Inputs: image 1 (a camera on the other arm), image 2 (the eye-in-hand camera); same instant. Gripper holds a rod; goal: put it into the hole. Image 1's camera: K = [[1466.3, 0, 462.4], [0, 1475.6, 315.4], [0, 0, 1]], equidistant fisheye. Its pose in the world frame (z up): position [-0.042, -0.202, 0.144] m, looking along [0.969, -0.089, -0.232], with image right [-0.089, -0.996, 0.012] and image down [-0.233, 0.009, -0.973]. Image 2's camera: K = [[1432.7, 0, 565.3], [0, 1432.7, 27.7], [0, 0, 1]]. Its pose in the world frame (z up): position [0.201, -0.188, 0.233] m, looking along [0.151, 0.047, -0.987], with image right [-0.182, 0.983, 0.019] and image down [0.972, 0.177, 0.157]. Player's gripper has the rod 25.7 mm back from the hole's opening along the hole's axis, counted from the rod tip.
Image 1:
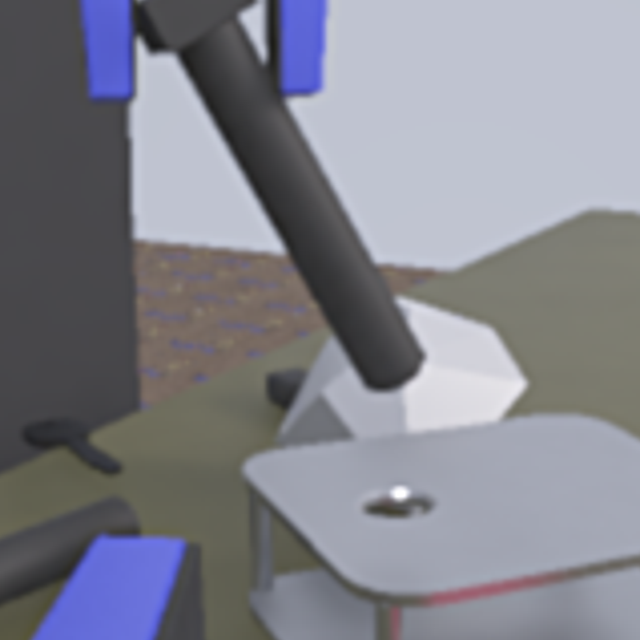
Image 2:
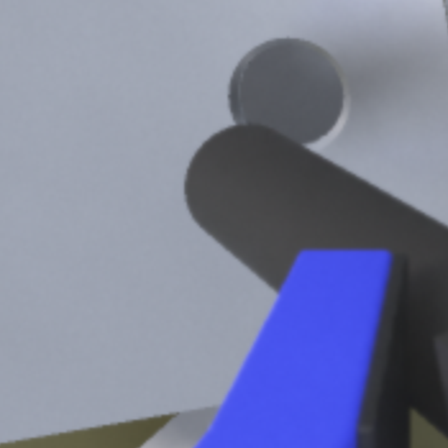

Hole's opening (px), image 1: [396, 503]
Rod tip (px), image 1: [399, 378]
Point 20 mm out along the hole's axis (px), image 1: [396, 412]
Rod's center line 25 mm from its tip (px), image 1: [342, 278]
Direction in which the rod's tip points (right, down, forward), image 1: [0.45, 0.82, 0.35]
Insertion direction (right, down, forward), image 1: [-0.01, 0.97, 0.23]
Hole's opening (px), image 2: [289, 97]
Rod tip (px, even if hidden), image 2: [239, 179]
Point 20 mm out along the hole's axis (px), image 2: [262, 129]
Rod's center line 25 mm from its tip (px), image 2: [309, 227]
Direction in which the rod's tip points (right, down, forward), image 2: [-0.50, -0.12, 0.86]
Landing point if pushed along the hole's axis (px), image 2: [277, 132]
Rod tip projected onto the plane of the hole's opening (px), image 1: [399, 494]
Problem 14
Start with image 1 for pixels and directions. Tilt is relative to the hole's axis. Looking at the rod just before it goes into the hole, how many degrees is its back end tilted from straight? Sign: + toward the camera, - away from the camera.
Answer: +8°
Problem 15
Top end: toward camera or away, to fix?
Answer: away
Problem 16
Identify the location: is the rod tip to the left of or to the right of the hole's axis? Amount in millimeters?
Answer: Right, 0.7 mm
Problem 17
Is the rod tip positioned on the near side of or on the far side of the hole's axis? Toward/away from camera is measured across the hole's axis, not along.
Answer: Far side
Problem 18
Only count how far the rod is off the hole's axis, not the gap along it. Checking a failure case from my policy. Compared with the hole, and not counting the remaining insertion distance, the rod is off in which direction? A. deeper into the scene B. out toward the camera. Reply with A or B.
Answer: A
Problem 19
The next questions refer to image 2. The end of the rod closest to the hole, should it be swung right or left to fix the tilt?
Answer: It should be swung right.
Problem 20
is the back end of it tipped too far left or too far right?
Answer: right
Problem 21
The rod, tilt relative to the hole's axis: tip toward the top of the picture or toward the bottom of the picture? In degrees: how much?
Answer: Down, 1 degree
